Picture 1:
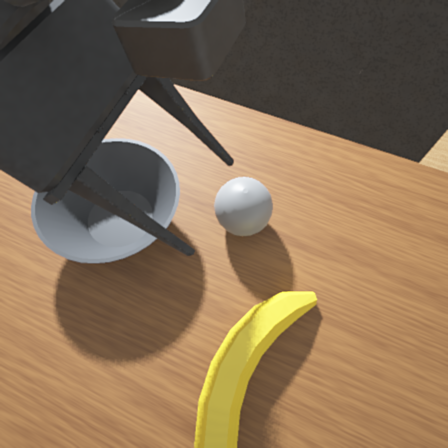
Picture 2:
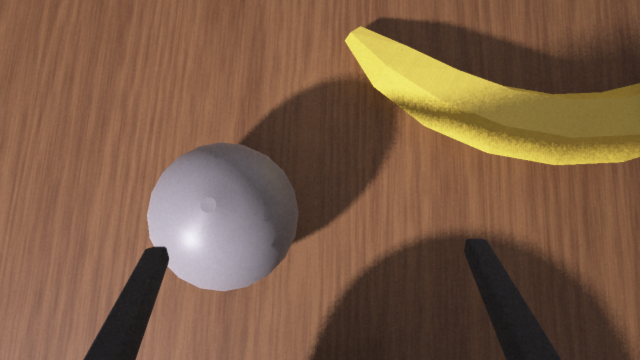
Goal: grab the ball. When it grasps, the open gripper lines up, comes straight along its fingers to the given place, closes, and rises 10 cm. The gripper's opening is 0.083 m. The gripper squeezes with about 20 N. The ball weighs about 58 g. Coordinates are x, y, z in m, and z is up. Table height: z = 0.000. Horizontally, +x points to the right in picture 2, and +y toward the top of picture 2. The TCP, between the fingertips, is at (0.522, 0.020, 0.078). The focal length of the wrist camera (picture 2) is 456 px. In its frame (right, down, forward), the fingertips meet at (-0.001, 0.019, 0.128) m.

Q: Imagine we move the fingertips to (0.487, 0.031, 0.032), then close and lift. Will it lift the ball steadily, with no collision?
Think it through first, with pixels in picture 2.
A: Open fingertips: (116, 229) and (333, 224)
Their height above the table: 0.032 m
Way in: clear.
The fingers overlap it by 0.023 m from their tips.
Width at the pads: 0.054 m
Once gripped, the pads press on it about 15° from head-on.
Weight: about 58 g
Center of mass: (225, 215)
The pads can hold that.
Answer: Yes.
